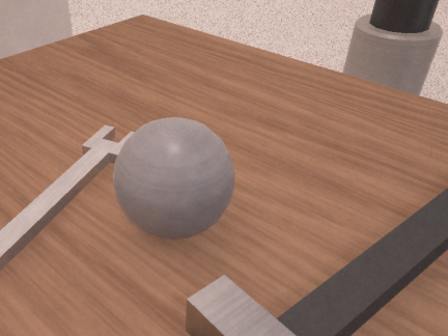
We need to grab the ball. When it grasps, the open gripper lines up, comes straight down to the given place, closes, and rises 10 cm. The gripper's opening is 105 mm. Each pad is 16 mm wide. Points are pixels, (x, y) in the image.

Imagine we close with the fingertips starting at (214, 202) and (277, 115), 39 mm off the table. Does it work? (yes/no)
no
